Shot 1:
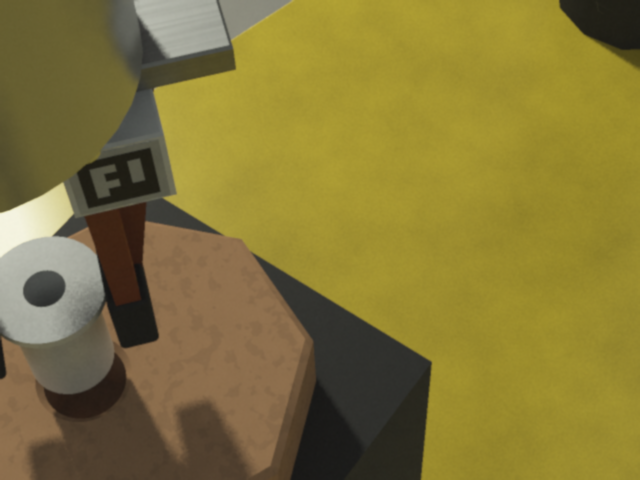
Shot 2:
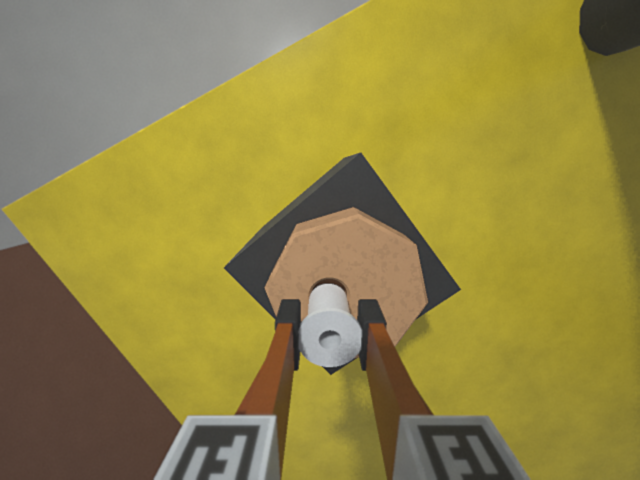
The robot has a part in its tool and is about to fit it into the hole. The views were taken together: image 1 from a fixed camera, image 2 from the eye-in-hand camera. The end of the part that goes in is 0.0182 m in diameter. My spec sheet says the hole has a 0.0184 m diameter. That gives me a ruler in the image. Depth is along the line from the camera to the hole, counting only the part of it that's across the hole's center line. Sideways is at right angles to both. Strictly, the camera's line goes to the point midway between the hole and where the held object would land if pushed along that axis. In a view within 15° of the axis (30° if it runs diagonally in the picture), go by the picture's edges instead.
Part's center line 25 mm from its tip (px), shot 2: (329, 333)
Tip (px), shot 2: (328, 301)
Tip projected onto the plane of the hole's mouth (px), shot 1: (78, 371)
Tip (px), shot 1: (72, 355)
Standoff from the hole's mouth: 7.6 mm
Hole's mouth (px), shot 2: (329, 296)
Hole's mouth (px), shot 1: (83, 377)
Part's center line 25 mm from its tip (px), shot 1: (48, 298)
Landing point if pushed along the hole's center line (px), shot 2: (327, 293)
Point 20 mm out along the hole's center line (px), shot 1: (66, 334)
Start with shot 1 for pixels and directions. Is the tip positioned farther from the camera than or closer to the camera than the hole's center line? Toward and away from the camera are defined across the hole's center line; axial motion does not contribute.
Farther
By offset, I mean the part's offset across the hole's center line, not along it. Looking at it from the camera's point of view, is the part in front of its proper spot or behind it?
behind
